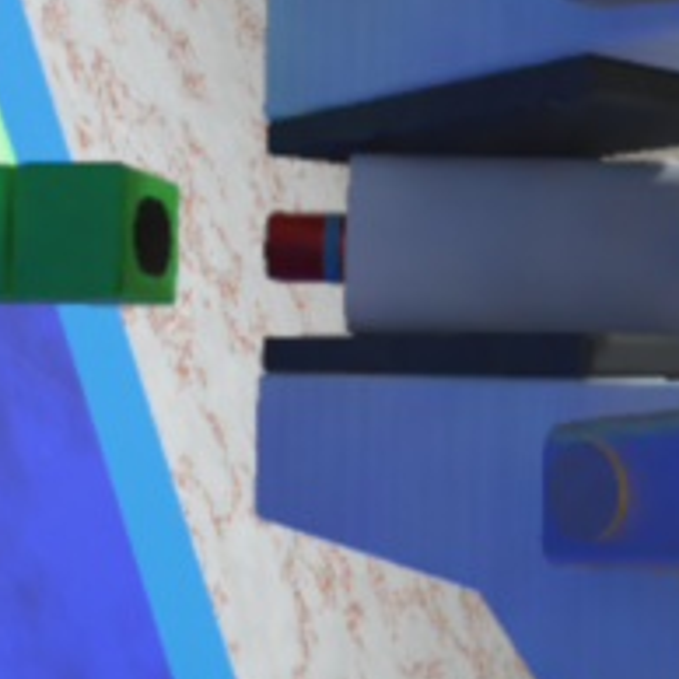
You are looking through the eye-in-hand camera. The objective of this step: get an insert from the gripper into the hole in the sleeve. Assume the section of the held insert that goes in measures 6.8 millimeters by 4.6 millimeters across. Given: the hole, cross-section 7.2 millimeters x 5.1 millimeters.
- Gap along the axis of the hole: 6.0 mm
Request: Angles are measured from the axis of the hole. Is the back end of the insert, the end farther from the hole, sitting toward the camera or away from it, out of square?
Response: Away from it
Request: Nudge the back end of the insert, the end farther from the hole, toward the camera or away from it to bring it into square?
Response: Toward the camera
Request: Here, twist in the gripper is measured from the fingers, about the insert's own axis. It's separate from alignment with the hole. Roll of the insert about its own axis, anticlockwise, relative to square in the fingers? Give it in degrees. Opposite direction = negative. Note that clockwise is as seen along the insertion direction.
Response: 2.1
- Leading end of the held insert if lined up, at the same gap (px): (244, 237)
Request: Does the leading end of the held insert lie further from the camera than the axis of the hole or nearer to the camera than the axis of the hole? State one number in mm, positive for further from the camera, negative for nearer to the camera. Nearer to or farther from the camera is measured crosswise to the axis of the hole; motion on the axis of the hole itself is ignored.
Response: 6.2
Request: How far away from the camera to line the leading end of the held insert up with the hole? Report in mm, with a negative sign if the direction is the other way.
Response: -6.2
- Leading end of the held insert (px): (271, 246)
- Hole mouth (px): (153, 237)
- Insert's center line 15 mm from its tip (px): (500, 253)
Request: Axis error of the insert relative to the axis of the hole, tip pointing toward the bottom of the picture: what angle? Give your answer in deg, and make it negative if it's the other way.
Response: -1.4
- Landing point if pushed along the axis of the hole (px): (185, 246)
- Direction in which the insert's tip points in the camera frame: [-0.99, -0.03, 0.13]
